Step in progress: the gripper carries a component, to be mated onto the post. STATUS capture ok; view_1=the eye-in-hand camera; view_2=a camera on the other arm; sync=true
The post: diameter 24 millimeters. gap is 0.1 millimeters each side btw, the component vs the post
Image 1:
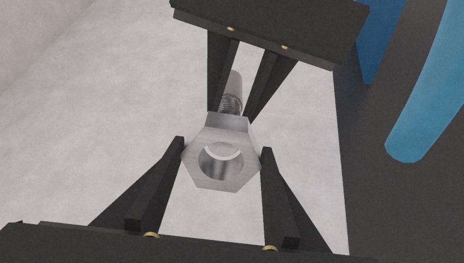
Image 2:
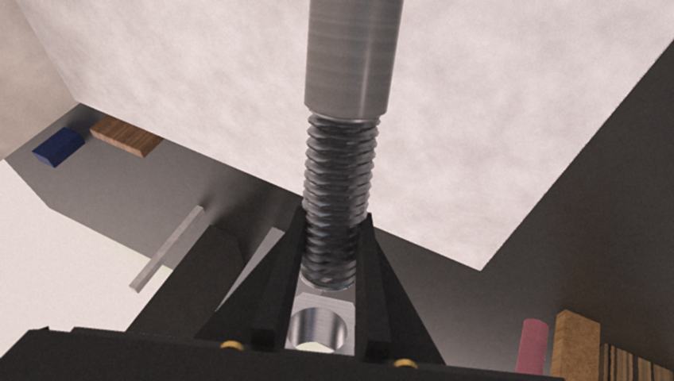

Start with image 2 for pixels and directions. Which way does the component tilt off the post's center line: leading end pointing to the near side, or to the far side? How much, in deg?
0°
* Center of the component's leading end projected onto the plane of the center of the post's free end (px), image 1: [225, 128]
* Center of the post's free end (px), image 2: [327, 273]
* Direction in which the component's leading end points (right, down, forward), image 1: [0.03, -0.45, 0.89]
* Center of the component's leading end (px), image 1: [223, 143]
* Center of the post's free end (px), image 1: [223, 142]
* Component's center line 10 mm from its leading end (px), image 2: [315, 347]
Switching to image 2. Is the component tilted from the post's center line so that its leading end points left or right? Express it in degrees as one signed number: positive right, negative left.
0
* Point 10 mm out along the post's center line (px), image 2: [325, 292]
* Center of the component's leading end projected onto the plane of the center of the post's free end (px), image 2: [320, 290]
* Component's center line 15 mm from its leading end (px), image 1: [221, 156]
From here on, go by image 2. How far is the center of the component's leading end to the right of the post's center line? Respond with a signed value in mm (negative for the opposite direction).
-2.1
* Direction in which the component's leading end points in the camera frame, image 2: [0.09, -0.89, -0.45]
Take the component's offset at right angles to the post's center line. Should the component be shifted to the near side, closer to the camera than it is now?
No
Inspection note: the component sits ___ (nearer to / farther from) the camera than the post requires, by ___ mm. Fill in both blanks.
Nearer to, 10.5 mm
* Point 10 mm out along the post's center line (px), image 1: [222, 150]
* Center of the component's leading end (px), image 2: [316, 329]
